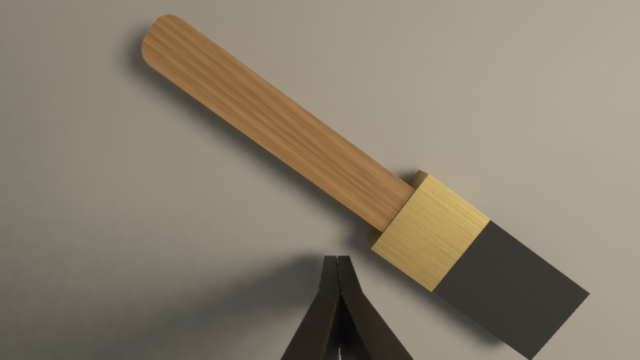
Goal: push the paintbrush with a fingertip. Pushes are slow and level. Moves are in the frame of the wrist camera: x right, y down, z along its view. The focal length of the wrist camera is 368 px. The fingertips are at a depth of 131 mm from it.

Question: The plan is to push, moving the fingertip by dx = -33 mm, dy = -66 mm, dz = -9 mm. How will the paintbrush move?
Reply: It slides, and turns clockwise by about 10° (seen from above).
